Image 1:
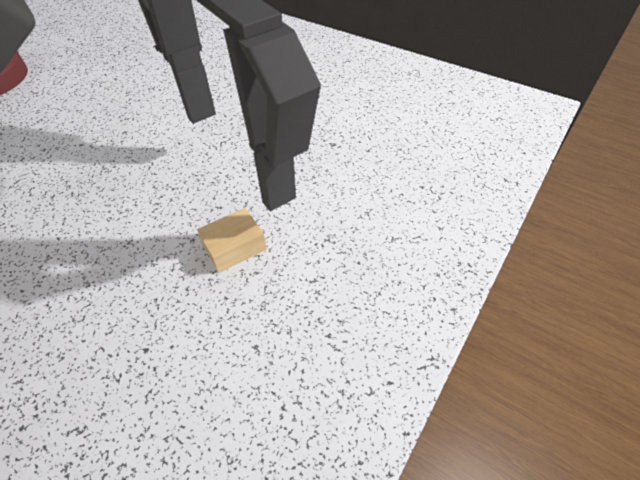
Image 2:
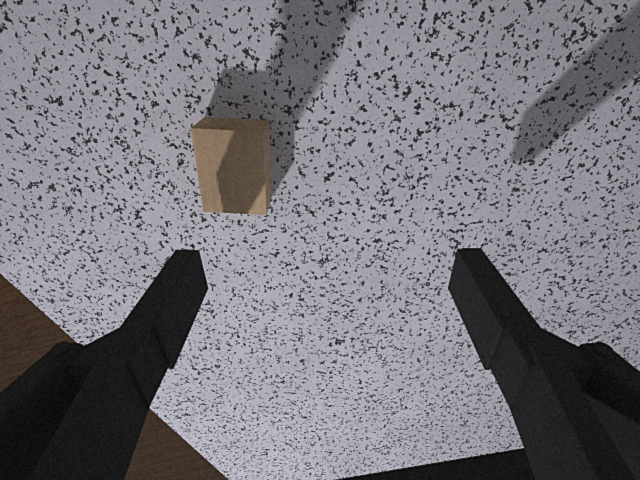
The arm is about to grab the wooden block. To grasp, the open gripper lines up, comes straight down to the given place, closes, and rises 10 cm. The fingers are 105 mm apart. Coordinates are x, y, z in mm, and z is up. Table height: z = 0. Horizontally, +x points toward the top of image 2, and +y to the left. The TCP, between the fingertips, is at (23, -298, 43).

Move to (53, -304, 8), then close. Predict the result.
A finger hits the wooden block on the way in.

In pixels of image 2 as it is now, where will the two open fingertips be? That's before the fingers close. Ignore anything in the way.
(227, 173) and (455, 171)

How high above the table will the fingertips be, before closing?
8 mm
